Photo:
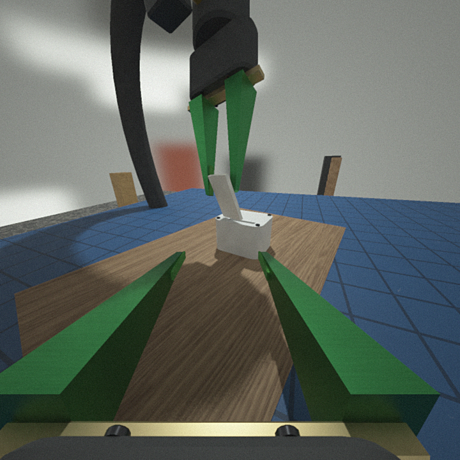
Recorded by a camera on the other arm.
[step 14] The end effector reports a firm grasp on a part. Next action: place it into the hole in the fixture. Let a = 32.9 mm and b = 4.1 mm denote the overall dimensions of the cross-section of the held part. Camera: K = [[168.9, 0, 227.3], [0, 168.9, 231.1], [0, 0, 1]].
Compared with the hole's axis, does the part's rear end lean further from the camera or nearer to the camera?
Nearer
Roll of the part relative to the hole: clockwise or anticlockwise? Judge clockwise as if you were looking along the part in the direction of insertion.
Clockwise
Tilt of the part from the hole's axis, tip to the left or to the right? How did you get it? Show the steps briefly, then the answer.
Tip at (232, 217)
50 mm back along its center line: (218, 177)
If it were straight, that would be at (232, 173)
The difference has a component of 14.1 px to the left
At about 0.93 px/mm, that's 14.1 / 0.93 = 15.2 mm
Its rear end leans asin(15.2 / 50) = 18° that way, so its tip points to the right
=> Right
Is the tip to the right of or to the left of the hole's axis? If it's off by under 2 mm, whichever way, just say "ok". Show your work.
Tip at (232, 217), hole at (241, 221)
Gap along the axis ≈ 3.6 mm
Pushed straight in, it lands at (232, 220)
Its miss has a component of 8.7 px to the left
Scale that way ≈ 0.83 px/mm
Offset = 8.7 / 0.83 = 10.5 mm
=> Left
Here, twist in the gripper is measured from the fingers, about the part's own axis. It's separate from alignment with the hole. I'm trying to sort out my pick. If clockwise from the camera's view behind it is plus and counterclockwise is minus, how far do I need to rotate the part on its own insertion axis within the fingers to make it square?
-21°
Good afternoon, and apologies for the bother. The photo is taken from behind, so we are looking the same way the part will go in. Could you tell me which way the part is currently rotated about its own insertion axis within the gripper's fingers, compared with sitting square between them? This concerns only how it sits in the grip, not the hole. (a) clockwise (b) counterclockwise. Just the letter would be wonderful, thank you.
a
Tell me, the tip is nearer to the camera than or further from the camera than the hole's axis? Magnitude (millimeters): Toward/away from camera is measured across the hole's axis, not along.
Hard to tell from this view: somewhere between 1.0 mm nearer and 14.0 mm further. A closer look or another angle would help.
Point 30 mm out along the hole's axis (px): (241, 196)
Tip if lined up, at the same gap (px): (241, 218)
